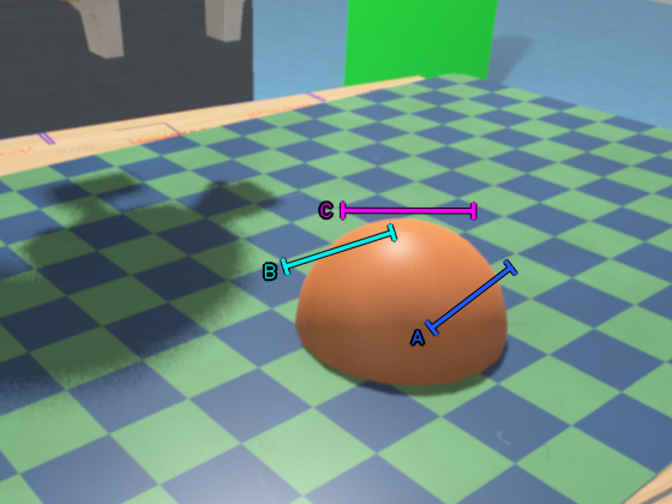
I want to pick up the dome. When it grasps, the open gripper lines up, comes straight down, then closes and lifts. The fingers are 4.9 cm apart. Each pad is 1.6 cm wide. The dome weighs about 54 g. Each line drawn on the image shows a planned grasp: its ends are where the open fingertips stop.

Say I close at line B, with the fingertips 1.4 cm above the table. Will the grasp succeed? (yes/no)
no
